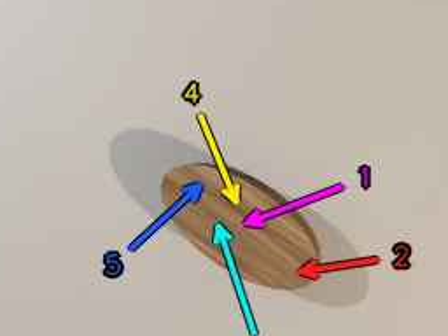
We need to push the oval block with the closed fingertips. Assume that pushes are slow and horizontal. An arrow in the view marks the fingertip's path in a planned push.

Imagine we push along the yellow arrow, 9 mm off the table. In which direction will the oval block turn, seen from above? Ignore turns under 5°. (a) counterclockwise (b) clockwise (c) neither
a
